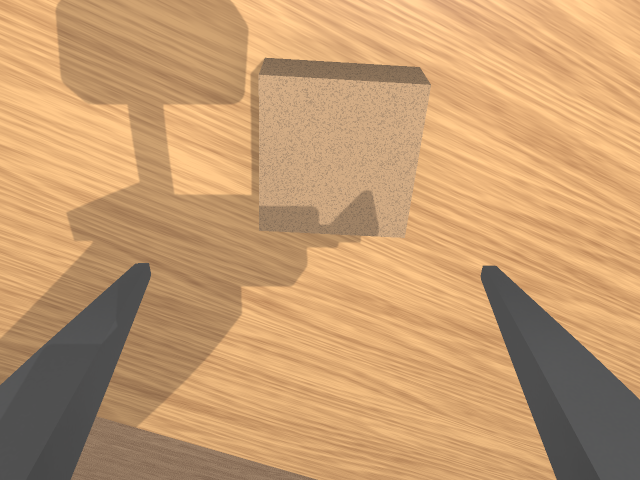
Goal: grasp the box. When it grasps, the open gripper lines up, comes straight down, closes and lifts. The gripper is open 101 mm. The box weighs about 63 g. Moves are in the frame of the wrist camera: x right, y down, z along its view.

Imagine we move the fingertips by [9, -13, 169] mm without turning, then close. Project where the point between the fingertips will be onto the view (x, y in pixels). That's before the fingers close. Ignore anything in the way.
[332, 233]

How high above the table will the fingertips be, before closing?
9 mm

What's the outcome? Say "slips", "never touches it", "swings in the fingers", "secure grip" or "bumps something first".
never touches it
